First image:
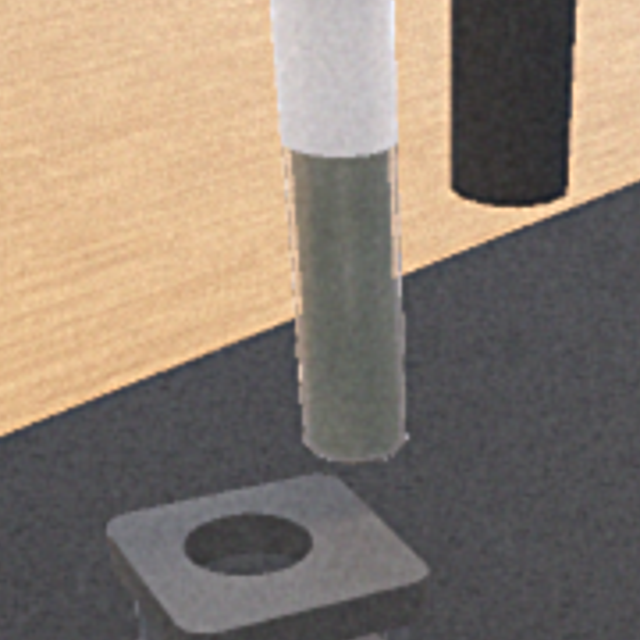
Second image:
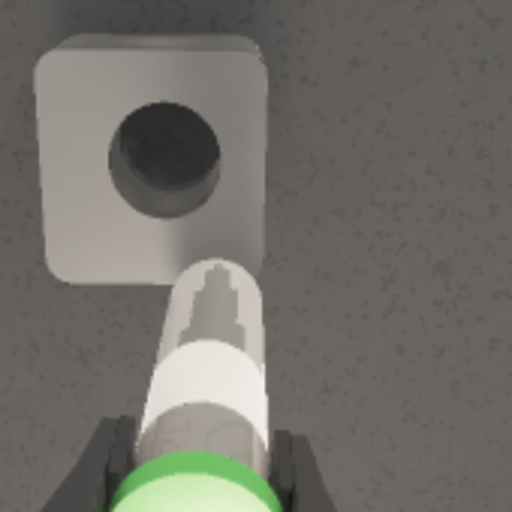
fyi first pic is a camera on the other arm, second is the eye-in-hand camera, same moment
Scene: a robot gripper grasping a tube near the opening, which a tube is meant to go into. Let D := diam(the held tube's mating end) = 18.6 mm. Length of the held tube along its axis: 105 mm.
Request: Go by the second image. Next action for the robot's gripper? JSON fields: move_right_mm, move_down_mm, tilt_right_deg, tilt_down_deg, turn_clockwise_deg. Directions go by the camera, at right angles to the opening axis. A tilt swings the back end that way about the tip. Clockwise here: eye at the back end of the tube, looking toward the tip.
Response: {"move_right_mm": -10.3, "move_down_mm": -26.1, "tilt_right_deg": 1, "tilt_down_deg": 1, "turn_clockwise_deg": 0}
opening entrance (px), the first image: [248, 543]
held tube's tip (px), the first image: [355, 443]
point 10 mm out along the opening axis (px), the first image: [243, 490]
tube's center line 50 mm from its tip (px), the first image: [339, 150]
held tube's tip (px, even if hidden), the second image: [216, 303]
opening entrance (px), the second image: [164, 162]
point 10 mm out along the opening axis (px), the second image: [162, 172]
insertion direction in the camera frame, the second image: [0.01, -0.47, 0.88]
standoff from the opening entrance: 9.1 mm
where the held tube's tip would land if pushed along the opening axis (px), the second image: [216, 290]
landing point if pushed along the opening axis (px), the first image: [357, 489]
